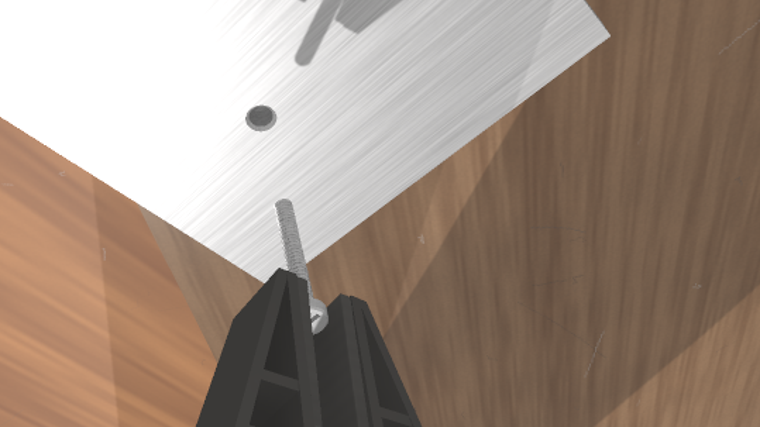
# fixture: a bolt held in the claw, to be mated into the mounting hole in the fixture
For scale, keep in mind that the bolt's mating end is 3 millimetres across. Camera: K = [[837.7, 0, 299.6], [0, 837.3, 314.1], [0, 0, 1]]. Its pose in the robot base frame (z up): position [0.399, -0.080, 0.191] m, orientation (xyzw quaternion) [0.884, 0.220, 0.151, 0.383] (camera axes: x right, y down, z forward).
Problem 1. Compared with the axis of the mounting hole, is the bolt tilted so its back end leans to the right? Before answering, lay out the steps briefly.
Tip at (283, 205)
10 mm back along its center line: (291, 245)
If it were straight, that would be at (288, 248)
The difference has a component of 3.4 px to the right
At about 6.58 px/mm, that's 3.4 / 6.58 = 0.5 mm
Its back end leans asin(0.5 / 10) = 3° that way, so its tip points to the left
=> Yes
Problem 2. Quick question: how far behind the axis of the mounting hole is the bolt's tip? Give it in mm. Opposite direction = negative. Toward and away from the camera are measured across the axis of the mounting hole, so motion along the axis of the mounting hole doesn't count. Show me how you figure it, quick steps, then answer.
Tip at (283, 205), mounting hole at (261, 118)
Gap along the axis ≈ 22.1 mm
Pushed straight in, it lands at (272, 123)
Its miss has a component of 6.5 px away from the viewer
Scale that way ≈ 4.73 px/mm
Offset = 6.5 / 4.73 = 1.4 mm
=> 1.4
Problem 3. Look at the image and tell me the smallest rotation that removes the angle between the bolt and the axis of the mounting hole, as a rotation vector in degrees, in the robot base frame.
[4, -1, 0]
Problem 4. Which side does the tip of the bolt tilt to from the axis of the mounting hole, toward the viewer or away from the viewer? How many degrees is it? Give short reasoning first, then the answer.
If it were straight, the bolt would be seen about 41° from end-on
It's seen about 38° from end-on
Its back end leans 41 - 38 = 3° toward the viewer, so its tip points away from the viewer
=> Away, 3°
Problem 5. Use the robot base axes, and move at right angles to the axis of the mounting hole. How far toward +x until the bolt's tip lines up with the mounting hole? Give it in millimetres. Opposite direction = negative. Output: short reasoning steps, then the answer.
Move to the right ≈ -1.9 mm, along [0.82, 0.57, 0.00]
Move away from the viewer ≈ -1.4 mm, along [0.57, -0.82, 0.00]
x: -1.9 × 0.82 + -1.4 × 0.57 = -2.4 mm
=> -2.4
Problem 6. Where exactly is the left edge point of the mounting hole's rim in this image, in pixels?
(249, 119)
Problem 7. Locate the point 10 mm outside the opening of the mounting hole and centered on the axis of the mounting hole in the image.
(265, 153)
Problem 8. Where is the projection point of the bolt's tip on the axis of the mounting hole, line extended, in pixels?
(270, 200)
